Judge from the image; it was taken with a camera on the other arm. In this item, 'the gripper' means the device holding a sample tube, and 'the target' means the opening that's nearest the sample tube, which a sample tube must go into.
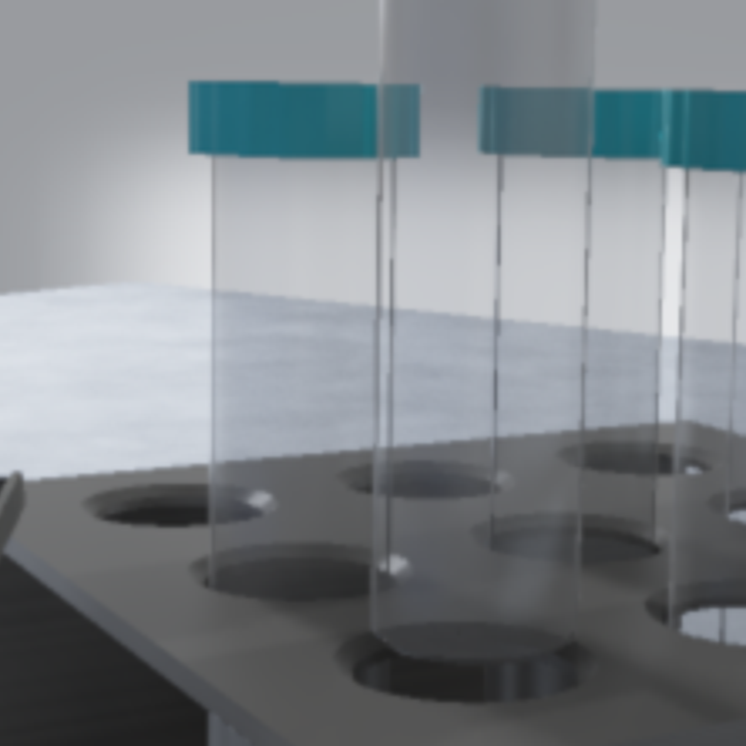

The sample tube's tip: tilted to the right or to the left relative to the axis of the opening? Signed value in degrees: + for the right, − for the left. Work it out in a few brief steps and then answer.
Tip at (474, 636)
50 mm back along its center line: (485, 124)
If it were straight, that would be at (485, 124)
The difference has a component of 0.2 px to the left
At about 10.57 px/mm, that's 0.2 / 10.57 = 0.0 mm
Its top leans asin(0.0 / 50) = 0° that way
Final answer: 0

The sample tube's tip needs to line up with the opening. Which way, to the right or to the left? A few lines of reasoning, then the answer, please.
Tip at (474, 636), opening at (465, 659)
Gap along the axis ≈ 1.0 mm
Pushed straight in, it lands at (474, 646)
Its miss has a component of 8.5 px to the right
Scale that way ≈ 10.29 px/mm
Offset = 8.5 / 10.29 = 0.8 mm
Final answer: left

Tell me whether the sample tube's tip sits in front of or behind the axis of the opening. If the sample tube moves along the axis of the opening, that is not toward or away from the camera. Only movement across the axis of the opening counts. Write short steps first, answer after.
Tip at (474, 636), opening at (465, 659)
Gap along the axis ≈ 1.0 mm
Pushed straight in, it lands at (474, 646)
Its miss has a component of 13.4 px away from the viewer
Scale that way ≈ 3.12 px/mm
Offset = 13.4 / 3.12 = 4.3 mm
Final answer: behind
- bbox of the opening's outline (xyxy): [352, 626, 578, 696]
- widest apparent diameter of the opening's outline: 226 px
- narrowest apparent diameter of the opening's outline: 69 px
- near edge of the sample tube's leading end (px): (474, 665)
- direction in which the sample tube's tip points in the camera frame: [-0.02, 0.99, 0.14]
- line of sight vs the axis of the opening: 72 deg
